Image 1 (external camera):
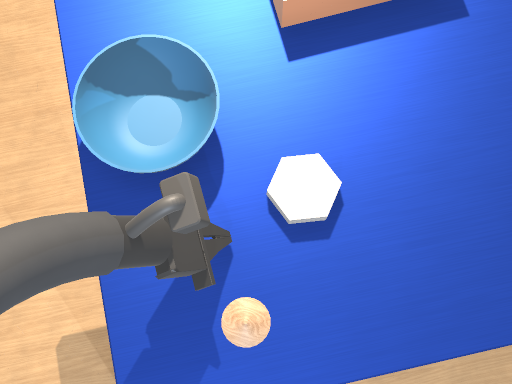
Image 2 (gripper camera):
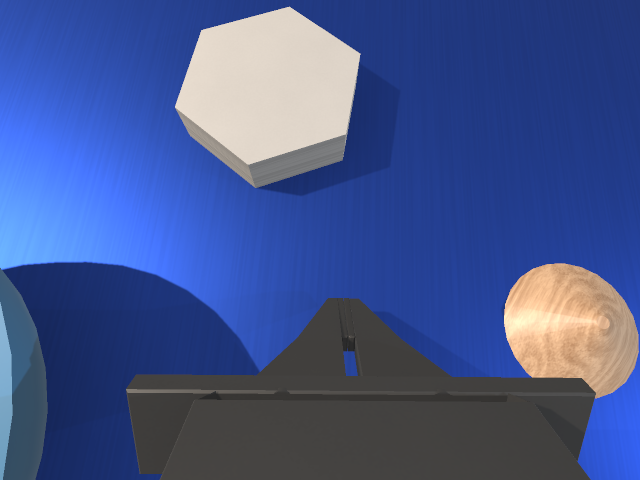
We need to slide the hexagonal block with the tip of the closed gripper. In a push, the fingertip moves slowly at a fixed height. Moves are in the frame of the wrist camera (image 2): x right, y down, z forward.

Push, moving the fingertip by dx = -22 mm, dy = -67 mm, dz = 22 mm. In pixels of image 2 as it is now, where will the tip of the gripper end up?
(287, 140)

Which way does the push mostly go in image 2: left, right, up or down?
up

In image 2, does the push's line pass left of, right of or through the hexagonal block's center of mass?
Through it

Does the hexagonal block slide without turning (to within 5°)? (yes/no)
yes

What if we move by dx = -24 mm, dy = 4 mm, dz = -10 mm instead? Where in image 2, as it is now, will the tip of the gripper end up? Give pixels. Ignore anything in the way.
(276, 319)
